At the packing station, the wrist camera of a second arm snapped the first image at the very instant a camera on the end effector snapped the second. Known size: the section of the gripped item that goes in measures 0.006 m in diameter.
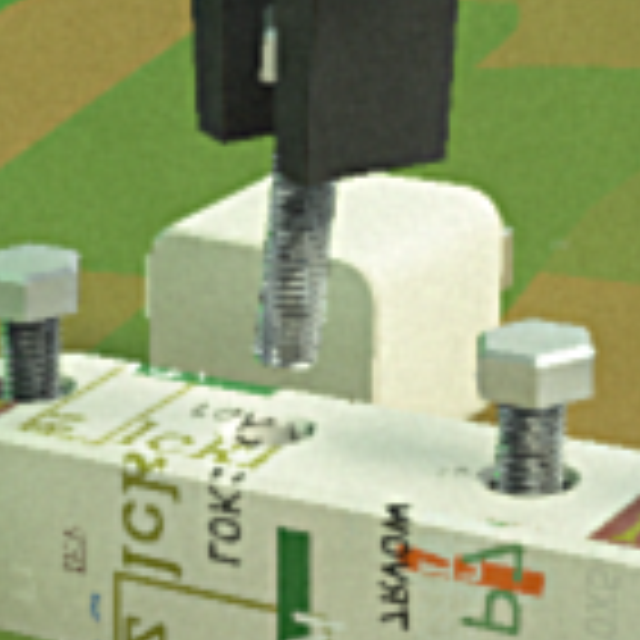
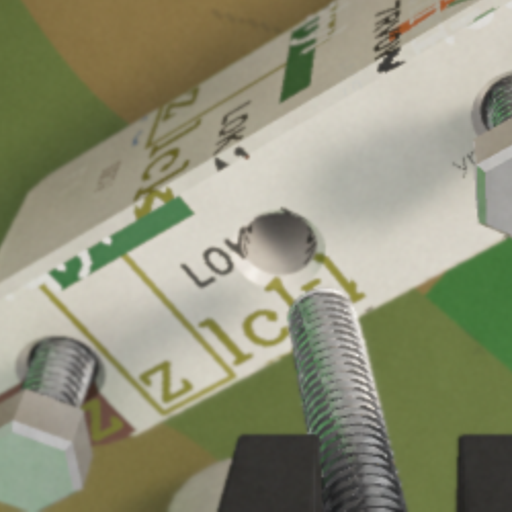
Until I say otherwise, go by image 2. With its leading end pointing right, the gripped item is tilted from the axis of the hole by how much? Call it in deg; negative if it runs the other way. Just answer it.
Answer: -11
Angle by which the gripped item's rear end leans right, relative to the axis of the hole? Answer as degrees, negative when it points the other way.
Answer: 11
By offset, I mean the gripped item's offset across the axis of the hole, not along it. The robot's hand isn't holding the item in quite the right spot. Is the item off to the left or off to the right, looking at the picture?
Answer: It's off to the right.
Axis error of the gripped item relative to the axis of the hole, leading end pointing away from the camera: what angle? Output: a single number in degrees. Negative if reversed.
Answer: 2
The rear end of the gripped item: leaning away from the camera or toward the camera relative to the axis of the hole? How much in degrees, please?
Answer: toward, 2 degrees
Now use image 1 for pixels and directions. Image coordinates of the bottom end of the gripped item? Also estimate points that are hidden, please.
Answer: (285, 355)
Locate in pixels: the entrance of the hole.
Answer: (267, 430)
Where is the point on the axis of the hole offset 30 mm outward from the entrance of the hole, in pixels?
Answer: (268, 113)
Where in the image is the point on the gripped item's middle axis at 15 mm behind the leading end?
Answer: (301, 206)
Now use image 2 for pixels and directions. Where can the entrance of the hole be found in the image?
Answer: (278, 249)
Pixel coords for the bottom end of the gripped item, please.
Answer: (320, 314)
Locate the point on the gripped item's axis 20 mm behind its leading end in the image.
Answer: (359, 492)
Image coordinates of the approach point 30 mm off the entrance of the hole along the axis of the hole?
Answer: (241, 507)
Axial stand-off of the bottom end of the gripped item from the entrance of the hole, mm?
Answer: 8.7 mm
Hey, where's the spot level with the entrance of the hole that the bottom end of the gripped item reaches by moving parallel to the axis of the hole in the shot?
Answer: (325, 253)
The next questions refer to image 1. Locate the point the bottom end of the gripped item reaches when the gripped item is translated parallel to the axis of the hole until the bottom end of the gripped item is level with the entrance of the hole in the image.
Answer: (285, 445)
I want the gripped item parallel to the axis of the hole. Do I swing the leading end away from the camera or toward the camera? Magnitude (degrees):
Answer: toward, 10 degrees
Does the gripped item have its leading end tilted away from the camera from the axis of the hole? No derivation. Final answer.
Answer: yes
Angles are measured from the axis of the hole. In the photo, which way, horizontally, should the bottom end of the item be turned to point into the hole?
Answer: Right
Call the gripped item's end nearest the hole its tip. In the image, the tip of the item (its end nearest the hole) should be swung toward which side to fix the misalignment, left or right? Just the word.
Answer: right
